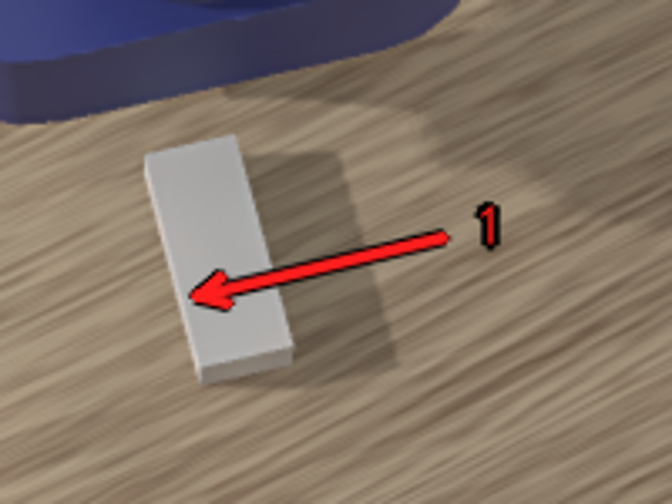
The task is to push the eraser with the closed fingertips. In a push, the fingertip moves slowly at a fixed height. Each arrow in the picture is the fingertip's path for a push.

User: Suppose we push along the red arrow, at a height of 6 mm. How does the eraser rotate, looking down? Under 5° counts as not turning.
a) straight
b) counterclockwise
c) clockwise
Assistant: c
